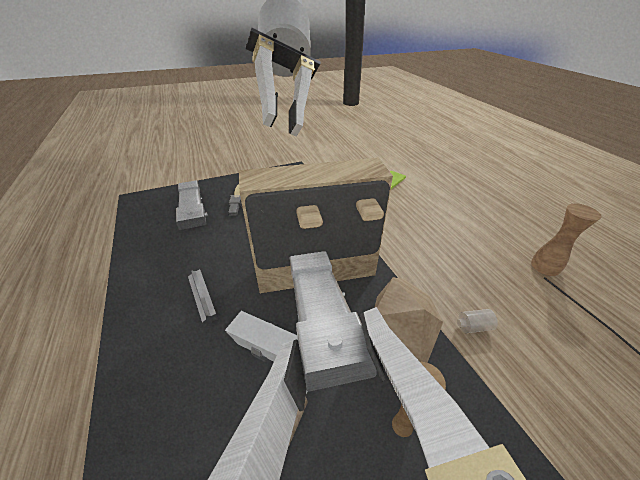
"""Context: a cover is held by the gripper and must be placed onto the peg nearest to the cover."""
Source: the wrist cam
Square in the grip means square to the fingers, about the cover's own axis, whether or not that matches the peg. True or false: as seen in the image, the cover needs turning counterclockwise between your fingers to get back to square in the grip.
True
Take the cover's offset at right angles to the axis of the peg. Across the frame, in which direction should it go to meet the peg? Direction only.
right
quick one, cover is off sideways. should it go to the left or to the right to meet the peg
to the right
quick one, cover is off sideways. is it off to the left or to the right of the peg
to the left
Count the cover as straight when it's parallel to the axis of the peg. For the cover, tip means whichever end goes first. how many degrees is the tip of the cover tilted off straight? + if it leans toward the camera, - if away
-11°
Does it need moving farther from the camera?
No.
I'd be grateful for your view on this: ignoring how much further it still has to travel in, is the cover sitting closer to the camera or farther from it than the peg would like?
farther
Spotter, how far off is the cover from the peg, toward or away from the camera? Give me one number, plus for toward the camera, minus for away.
-9.9 mm
